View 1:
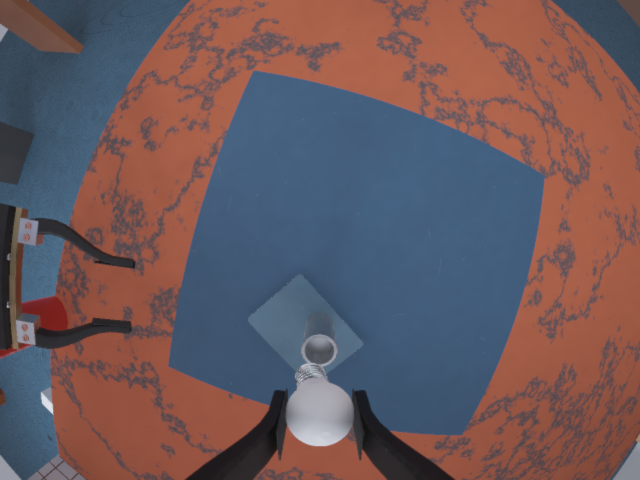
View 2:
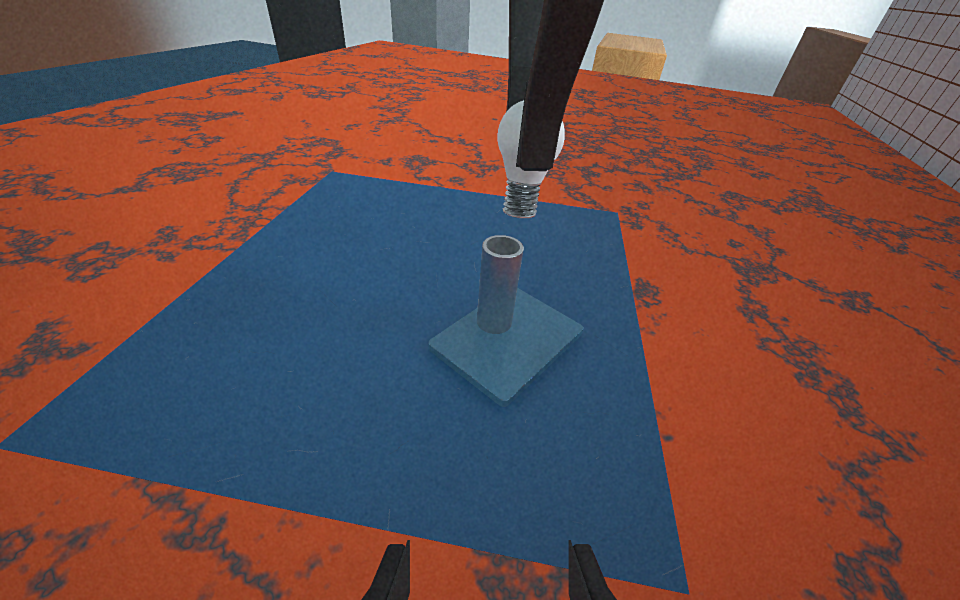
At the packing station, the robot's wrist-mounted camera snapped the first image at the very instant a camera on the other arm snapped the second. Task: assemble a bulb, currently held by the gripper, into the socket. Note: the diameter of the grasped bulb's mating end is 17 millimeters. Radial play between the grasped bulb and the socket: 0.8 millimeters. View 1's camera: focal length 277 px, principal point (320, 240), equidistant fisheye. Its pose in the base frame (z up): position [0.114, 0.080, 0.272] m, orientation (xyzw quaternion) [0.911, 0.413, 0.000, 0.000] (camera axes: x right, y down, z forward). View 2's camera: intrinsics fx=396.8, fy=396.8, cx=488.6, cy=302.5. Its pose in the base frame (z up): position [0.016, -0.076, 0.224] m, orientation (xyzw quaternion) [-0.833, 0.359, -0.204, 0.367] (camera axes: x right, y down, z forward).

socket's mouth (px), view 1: (319, 351)
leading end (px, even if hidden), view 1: (310, 374)
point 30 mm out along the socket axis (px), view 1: (319, 373)
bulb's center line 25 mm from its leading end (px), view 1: (316, 400)
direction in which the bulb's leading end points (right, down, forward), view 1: [-0.15, -0.05, 0.99]
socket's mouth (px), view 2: (503, 245)
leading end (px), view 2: (519, 213)
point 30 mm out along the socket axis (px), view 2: (509, 194)
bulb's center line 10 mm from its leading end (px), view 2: (522, 193)
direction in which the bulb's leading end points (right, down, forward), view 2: [-0.11, 0.85, 0.52]
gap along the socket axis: 22.3 mm
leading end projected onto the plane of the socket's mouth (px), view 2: (513, 250)
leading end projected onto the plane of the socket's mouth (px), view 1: (311, 358)
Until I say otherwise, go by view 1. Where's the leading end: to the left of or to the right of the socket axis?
left
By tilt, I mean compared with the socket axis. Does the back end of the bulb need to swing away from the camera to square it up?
No
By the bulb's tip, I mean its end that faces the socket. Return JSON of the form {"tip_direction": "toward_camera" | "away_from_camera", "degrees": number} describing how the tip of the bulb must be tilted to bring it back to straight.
{"tip_direction": "away_from_camera", "degrees": 3}
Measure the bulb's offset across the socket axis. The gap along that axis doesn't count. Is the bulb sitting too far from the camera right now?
Yes
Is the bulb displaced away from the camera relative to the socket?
Yes
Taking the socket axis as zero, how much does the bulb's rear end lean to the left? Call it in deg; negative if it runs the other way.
-9
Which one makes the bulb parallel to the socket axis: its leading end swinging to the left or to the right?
right
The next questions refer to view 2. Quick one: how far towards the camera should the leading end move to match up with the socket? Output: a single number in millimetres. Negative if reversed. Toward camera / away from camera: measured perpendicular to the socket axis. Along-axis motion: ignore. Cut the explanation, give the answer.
-3.7
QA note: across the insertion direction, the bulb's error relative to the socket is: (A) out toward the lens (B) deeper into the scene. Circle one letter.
A
